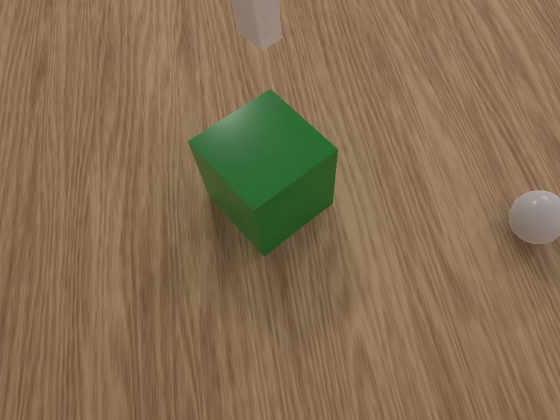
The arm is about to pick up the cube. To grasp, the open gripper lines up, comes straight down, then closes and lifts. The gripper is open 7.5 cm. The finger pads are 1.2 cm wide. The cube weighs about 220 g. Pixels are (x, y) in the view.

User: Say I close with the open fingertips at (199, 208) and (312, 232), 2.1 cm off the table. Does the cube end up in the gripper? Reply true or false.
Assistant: false
